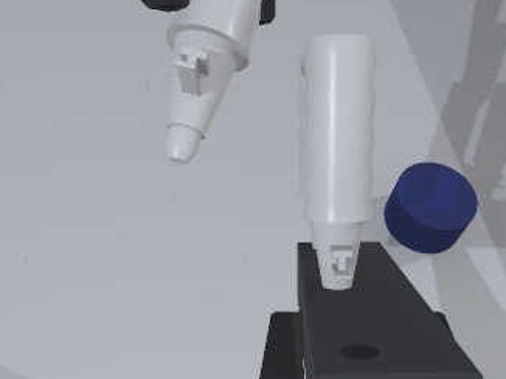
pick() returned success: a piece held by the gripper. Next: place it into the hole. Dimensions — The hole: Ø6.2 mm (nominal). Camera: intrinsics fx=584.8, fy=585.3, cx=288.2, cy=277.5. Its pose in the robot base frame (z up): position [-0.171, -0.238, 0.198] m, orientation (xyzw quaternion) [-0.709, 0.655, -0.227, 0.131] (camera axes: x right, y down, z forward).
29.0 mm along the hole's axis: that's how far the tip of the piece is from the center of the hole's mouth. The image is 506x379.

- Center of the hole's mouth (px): x=359, y=351
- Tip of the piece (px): x=178, y=161
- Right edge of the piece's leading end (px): x=187, y=163
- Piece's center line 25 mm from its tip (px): x=214, y=26
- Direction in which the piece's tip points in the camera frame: [-0.22, 0.96, -0.15]
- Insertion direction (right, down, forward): [0.01, 0.96, 0.27]
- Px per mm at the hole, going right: 6.3
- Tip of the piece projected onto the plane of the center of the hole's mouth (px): x=188, y=324

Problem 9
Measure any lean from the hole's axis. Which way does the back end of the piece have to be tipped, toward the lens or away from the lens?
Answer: Toward the lens

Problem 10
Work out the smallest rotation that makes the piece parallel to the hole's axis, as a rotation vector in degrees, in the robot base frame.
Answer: [-9, -23, 13]

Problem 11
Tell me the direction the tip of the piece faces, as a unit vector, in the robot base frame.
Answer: [-0.92, 0.13, -0.37]

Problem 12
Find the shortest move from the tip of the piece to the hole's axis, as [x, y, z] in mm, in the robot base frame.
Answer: [-7.9, -28.0, 13.6]

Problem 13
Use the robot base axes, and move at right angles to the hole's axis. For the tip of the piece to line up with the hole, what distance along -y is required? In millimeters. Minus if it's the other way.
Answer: 28.0

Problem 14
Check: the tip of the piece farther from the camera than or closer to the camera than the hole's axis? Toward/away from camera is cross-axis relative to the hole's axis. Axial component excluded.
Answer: Farther

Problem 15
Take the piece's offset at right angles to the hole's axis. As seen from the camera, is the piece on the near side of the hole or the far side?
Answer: far

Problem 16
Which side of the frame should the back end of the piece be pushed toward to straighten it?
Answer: Left

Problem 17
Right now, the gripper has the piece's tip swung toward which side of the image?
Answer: Left
